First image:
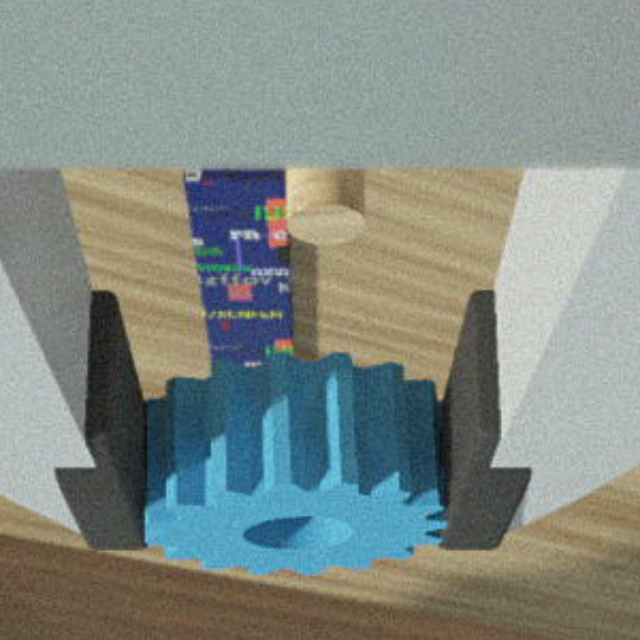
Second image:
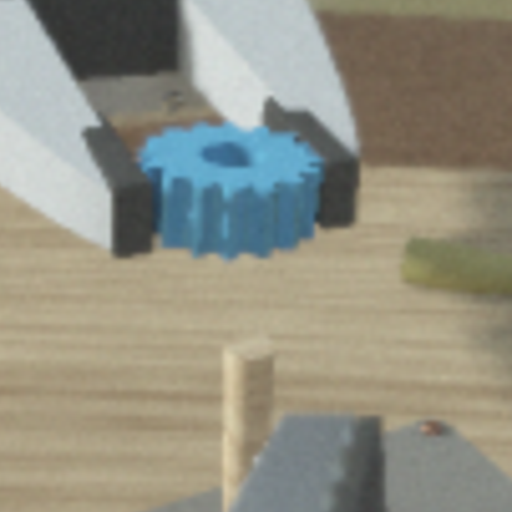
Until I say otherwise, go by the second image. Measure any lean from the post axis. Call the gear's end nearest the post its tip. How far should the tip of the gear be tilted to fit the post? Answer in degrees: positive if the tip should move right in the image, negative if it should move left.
+2°

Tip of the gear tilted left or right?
Left

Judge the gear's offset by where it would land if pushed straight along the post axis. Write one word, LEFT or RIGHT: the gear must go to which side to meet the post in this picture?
RIGHT

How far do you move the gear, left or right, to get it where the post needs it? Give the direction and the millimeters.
4.5 mm right

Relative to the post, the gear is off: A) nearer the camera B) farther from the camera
B

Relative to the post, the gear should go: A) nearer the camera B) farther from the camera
A

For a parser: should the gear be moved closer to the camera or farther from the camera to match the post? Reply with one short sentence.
It should be moved closer to the camera.
